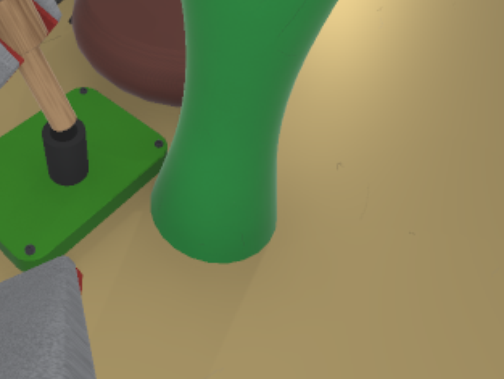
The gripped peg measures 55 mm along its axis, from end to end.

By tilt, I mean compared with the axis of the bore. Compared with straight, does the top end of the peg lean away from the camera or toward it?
away

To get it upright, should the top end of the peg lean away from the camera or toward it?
toward

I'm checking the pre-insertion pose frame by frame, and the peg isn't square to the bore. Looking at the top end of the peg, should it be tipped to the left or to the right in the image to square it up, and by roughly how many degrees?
To the right, about 19°

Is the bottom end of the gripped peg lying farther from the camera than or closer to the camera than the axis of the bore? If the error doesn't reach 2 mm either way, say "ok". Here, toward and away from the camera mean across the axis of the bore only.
Closer

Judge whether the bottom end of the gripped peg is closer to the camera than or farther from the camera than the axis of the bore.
Closer

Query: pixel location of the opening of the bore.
(63, 131)

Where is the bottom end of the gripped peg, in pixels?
(65, 124)

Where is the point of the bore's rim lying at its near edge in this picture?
(65, 141)

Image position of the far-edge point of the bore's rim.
(62, 121)

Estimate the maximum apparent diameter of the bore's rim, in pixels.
28

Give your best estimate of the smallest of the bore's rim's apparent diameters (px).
21

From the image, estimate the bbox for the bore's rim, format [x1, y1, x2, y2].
[49, 120, 77, 141]

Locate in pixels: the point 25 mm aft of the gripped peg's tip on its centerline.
(36, 71)

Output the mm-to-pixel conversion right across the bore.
2.5

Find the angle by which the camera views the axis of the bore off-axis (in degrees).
43

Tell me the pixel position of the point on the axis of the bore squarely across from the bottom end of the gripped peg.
(62, 119)

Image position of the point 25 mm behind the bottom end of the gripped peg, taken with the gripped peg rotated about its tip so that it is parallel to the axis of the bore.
(59, 75)
